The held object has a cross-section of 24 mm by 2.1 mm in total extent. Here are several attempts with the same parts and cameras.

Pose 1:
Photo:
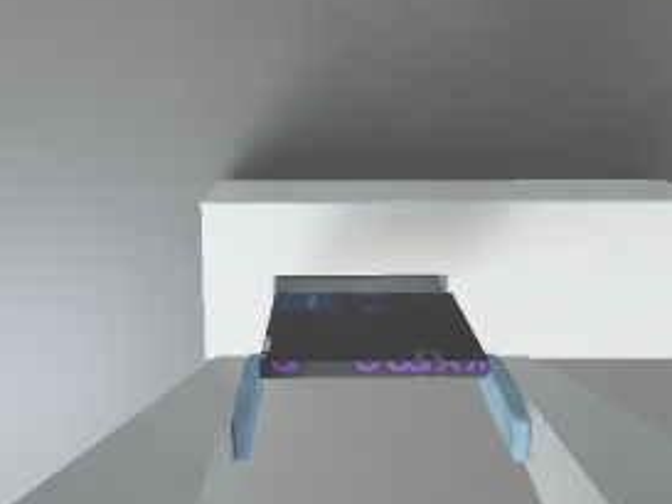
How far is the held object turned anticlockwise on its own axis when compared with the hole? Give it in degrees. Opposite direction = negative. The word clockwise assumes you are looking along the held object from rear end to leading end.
0

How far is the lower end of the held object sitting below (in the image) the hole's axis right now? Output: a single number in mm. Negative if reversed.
0.0
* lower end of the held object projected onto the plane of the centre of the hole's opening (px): (361, 286)
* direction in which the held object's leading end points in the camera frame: [0.01, -0.19, 0.98]

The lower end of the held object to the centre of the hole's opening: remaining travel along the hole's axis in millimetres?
Hard to tell when looking along the axis: probably 3 to 19 mm. A look from the side would settle it.

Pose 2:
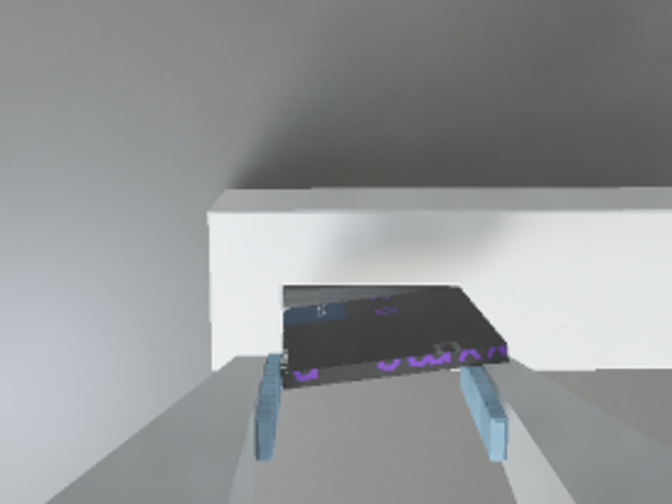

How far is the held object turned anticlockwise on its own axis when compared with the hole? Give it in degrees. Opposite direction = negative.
7

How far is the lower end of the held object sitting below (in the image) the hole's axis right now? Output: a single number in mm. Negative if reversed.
-0.3
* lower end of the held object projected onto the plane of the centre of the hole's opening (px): (370, 294)
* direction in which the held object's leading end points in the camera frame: [-0.02, -0.16, 0.99]

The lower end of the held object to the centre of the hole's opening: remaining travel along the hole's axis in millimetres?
Hard to tell when looking along the axis: probably 1 to 16 mm. A look from the side would settle it.

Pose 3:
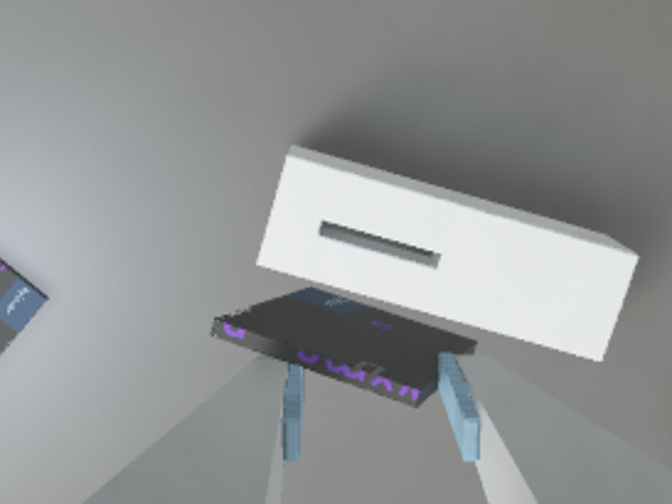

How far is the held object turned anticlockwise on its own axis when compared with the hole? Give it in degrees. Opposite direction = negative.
2

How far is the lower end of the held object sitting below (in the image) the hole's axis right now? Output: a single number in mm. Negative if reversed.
-1.8
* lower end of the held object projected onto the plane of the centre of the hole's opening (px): (369, 235)
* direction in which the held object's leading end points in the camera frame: [0.33, -0.08, 0.94]

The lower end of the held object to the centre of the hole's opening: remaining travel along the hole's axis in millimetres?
Hard to tell when looking along the axis: probably 61 to 83 mm. A look from the side would settle it.

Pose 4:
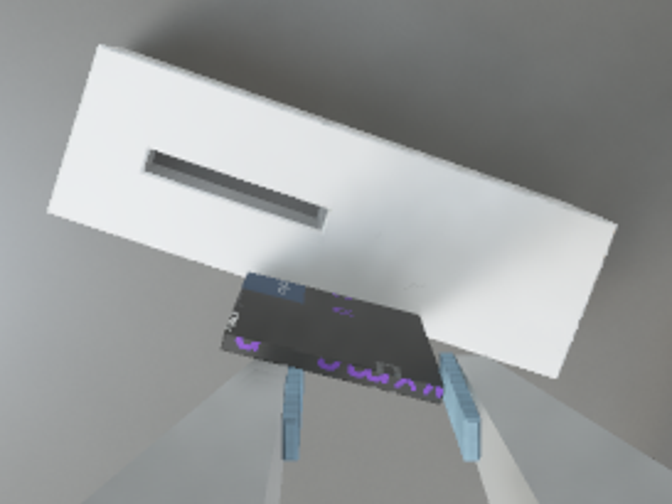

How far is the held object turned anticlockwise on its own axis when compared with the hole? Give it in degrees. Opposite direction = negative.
5

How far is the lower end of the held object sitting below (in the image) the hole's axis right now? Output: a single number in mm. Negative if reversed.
14.9
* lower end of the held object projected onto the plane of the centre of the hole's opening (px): (331, 298)
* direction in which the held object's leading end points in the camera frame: [0.01, -0.19, 0.98]

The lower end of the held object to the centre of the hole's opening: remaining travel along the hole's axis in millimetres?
Hard to tell when looking along the axis: probably 0 to 10 mm. A look from the side would settle it.

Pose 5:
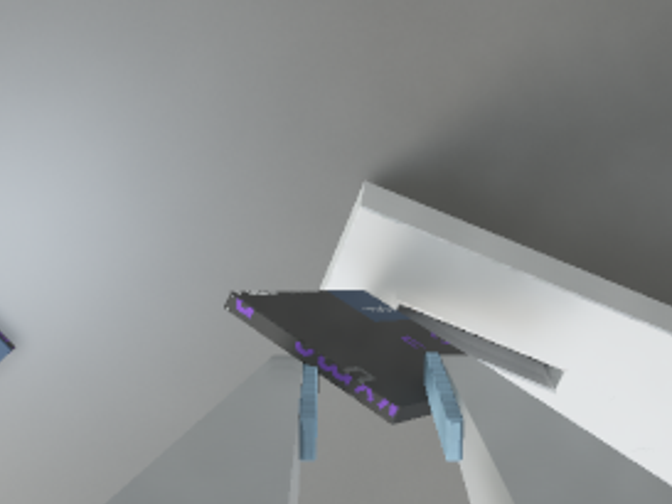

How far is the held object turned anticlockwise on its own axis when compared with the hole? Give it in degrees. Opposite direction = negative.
-3

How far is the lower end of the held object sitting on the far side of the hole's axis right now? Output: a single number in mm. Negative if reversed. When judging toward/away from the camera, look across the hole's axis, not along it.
-4.4
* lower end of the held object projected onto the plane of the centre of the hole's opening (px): (430, 326)
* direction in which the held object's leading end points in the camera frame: [0.51, 0.02, 0.86]
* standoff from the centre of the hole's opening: 7.1 mm
